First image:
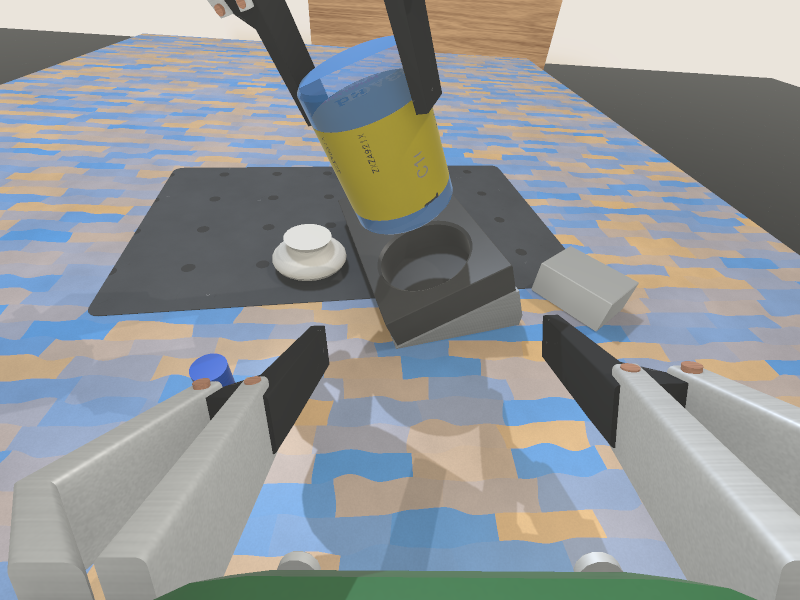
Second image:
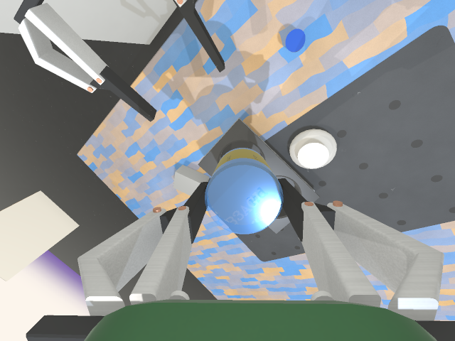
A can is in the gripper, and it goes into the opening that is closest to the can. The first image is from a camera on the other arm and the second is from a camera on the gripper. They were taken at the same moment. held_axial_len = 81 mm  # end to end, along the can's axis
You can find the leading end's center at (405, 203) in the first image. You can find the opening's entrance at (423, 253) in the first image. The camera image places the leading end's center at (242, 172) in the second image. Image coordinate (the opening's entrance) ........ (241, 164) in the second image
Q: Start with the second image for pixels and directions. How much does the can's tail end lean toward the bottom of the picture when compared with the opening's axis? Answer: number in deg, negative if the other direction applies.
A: 0
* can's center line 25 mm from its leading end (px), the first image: (392, 167)
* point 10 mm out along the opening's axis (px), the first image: (419, 243)
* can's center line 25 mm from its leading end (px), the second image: (242, 179)
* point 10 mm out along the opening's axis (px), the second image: (241, 165)
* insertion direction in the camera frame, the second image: [0.06, -0.25, 0.97]
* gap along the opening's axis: 43.1 mm
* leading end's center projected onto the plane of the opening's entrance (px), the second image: (241, 164)
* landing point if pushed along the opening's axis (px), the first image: (423, 252)
